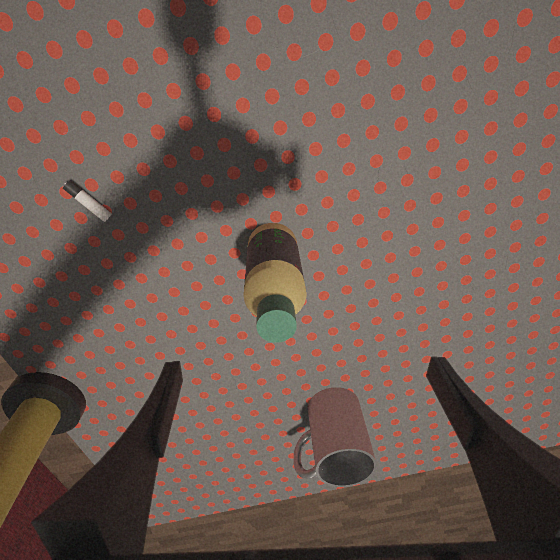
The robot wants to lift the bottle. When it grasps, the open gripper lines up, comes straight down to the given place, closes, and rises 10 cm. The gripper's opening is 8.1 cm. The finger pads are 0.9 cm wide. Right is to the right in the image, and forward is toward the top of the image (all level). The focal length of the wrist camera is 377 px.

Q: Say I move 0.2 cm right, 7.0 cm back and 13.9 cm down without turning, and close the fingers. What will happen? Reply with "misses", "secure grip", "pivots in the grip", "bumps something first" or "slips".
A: secure grip

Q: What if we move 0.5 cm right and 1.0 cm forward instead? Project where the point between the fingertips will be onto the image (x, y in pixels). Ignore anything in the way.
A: [322, 343]
